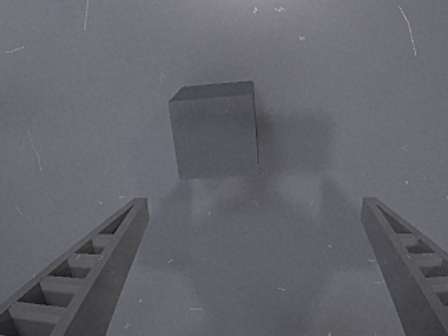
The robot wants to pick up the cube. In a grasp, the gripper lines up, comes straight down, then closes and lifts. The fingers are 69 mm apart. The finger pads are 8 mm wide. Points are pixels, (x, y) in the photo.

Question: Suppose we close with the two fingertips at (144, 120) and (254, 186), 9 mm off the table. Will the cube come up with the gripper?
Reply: No
